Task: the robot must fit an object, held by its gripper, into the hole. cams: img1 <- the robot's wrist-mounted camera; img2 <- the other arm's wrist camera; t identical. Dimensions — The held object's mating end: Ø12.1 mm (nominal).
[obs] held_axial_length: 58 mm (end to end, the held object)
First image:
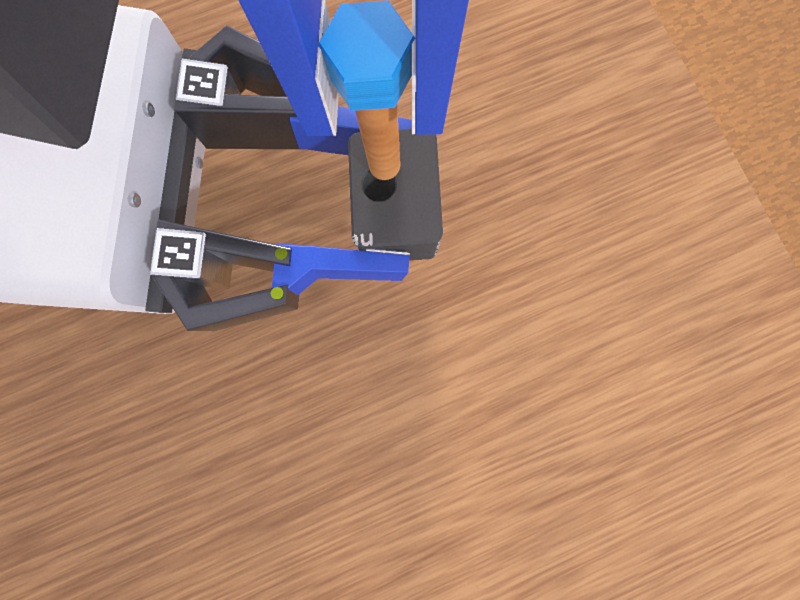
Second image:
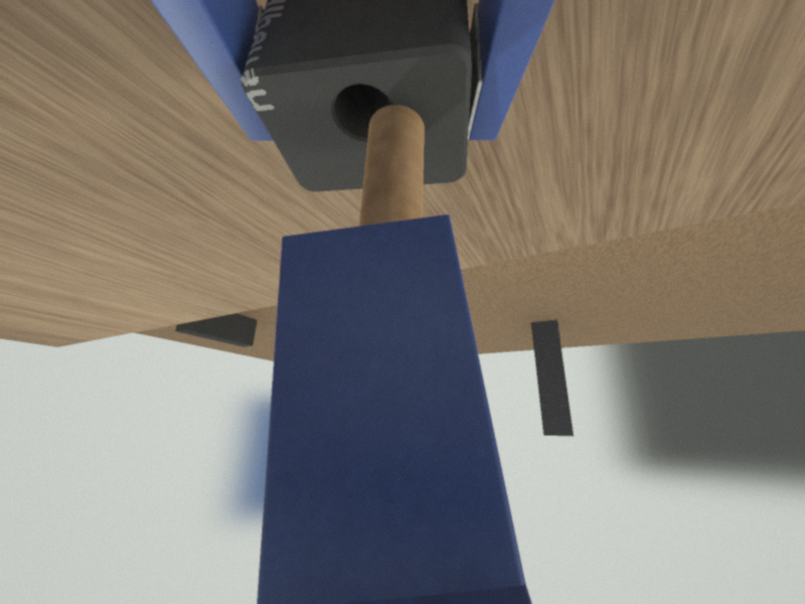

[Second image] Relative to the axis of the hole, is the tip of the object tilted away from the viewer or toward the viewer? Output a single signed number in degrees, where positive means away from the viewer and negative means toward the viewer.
-1
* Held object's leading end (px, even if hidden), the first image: (384, 166)
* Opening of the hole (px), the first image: (378, 184)
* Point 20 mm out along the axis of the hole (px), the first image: (372, 158)
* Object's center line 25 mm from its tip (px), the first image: (379, 128)
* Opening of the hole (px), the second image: (364, 114)
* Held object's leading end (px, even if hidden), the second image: (397, 125)
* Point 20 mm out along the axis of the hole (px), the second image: (355, 187)
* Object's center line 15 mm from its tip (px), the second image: (393, 178)
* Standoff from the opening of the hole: 1 mm
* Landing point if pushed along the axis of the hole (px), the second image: (397, 122)
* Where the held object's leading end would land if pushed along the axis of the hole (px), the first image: (385, 167)

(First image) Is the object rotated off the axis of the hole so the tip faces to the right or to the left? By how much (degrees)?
1 deg left

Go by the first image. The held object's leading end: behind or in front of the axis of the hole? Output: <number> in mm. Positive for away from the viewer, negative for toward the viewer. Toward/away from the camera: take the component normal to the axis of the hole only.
+6
